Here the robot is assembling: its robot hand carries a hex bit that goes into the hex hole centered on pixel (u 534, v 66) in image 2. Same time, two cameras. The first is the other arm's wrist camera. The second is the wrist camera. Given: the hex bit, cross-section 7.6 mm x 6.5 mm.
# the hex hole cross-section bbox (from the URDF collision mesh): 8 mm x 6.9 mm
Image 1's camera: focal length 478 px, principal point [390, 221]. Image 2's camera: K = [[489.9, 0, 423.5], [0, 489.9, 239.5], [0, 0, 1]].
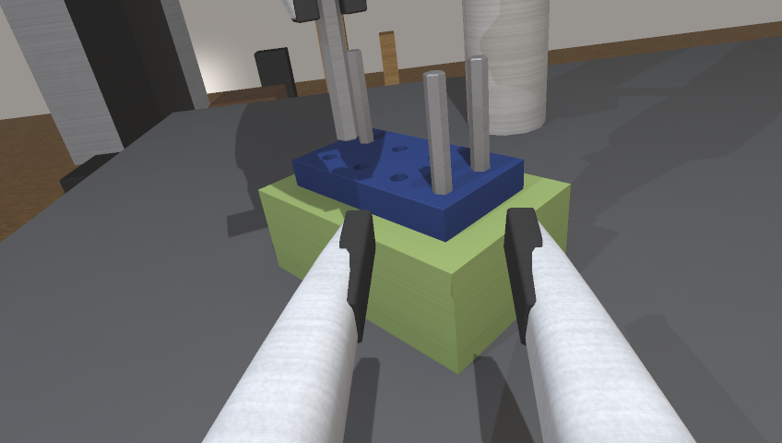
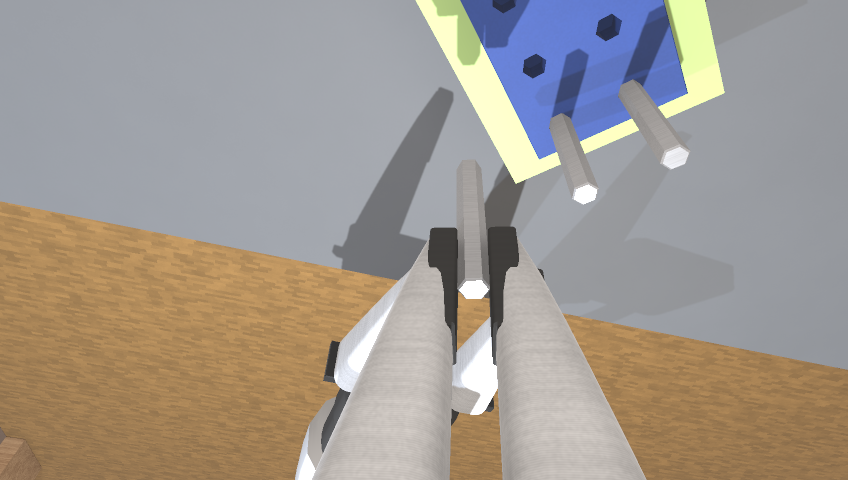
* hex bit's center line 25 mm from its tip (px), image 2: [470, 217]
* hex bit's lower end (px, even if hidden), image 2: [468, 168]

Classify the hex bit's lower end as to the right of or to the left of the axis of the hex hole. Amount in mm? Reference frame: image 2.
24.9 mm left

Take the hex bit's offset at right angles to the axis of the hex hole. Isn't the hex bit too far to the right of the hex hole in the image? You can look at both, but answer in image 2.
No

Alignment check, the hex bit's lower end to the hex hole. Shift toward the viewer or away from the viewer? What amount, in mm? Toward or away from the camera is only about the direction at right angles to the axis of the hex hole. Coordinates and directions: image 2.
15.9 mm toward
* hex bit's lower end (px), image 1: [348, 137]
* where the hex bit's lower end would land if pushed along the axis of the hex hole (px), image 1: [360, 211]
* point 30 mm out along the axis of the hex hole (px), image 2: [548, 106]
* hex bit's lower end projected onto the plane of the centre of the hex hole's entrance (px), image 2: [467, 127]
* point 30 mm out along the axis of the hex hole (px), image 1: [390, 103]
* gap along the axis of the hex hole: 27.4 mm
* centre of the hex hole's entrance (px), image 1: [398, 177]
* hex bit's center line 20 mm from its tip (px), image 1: [338, 76]
